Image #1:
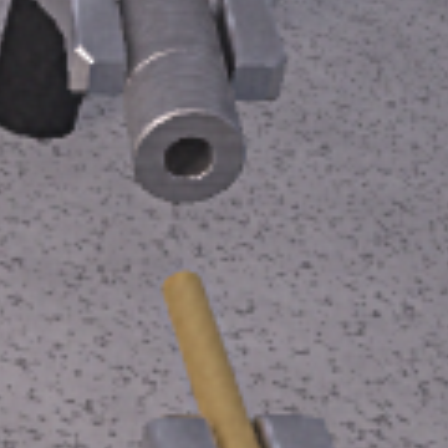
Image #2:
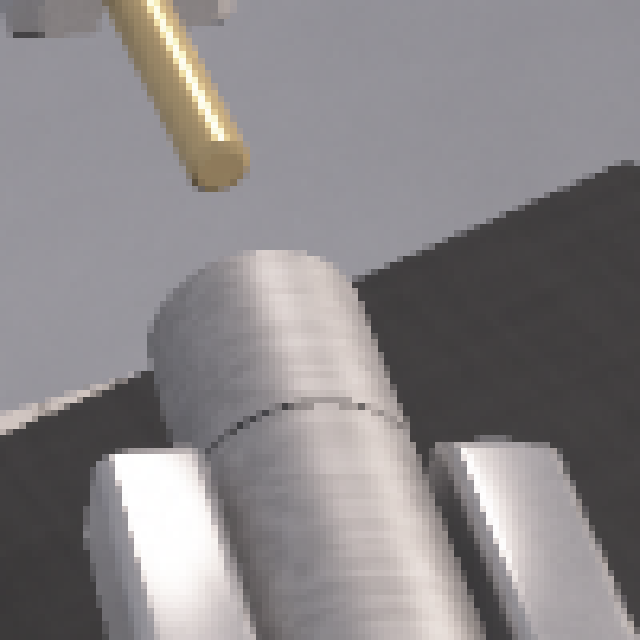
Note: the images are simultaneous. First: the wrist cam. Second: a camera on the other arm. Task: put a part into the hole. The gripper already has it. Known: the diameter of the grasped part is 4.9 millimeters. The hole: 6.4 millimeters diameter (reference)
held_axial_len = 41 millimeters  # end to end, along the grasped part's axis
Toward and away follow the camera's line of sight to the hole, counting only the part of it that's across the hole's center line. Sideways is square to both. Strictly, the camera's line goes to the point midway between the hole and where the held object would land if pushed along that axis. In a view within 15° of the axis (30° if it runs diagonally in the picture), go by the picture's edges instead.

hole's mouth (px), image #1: (188,158)
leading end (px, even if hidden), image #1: (181,284)
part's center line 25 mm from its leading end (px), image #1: (225,420)
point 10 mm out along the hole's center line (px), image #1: (197,200)
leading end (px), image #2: (221,170)
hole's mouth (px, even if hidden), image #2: (253,330)
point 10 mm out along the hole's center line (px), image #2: (225,243)
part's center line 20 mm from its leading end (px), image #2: (151,31)
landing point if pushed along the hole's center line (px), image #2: (286,367)
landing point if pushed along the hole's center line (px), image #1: (163,179)
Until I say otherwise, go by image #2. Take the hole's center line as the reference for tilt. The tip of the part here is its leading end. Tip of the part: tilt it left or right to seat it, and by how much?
Left by 5°
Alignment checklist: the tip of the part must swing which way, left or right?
left
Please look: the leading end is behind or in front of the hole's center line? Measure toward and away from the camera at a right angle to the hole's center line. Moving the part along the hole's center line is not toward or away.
behind
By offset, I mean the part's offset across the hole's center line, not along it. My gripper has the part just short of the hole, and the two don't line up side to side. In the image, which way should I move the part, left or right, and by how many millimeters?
Left, 1.4 mm
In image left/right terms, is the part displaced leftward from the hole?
No
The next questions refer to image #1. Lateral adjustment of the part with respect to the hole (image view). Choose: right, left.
Right
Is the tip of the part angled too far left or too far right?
Too far left
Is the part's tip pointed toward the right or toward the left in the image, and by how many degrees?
Toward the left, 5°
